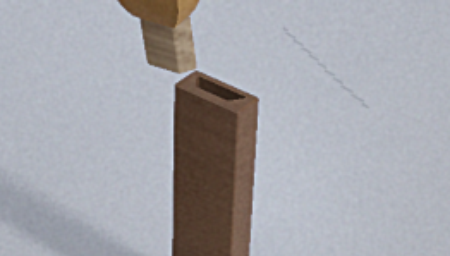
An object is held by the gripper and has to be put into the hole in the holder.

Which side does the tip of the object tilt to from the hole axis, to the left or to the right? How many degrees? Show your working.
Tip at (168, 65)
10 mm back along its center line: (160, 16)
If it were straight, that would be at (168, 16)
The difference has a component of 8.1 px to the left
At about 5.85 px/mm, that's 8.1 / 5.85 = 1.4 mm
Its rear end leans asin(1.4 / 10) = 8° that way, so its tip points to the right
=> right, 8 degrees
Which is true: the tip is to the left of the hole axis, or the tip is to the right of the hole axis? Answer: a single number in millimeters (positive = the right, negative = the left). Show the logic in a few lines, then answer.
Tip at (168, 65), hole at (216, 90)
Gap along the axis ≈ 4.7 mm
Pushed straight in, it lands at (168, 87)
Its miss has a component of 48.8 px to the left
Scale that way ≈ 5.55 px/mm
Offset = 48.8 / 5.55 = 8.8 mm
=> -8.8
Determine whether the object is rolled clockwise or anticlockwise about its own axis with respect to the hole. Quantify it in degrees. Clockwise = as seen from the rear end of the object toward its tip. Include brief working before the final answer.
Across its tip, its midline runs from (145, 58) to (191, 72)
Matched to the hole, that would run from (146, 57) to (190, 72)
So it's rolled about 2° anticlockwise
=> anticlockwise, 2 degrees
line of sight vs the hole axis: 58 degrees
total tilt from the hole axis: 8 degrees
